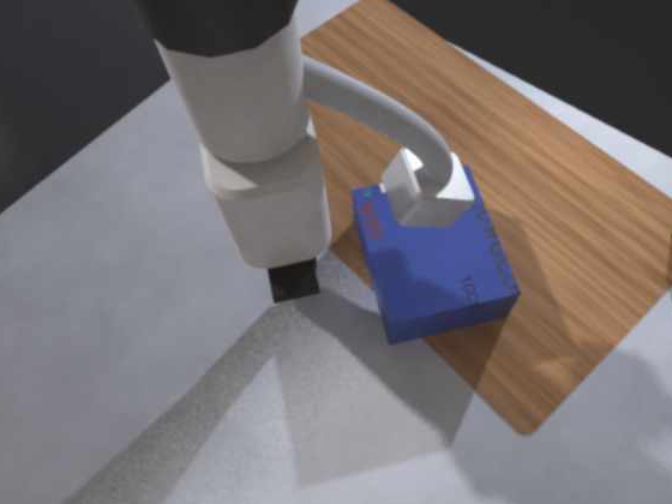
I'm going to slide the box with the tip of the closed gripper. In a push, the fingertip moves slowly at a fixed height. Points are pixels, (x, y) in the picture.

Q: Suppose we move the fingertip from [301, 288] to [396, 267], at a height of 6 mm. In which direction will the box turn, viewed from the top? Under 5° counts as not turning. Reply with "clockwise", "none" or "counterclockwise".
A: none
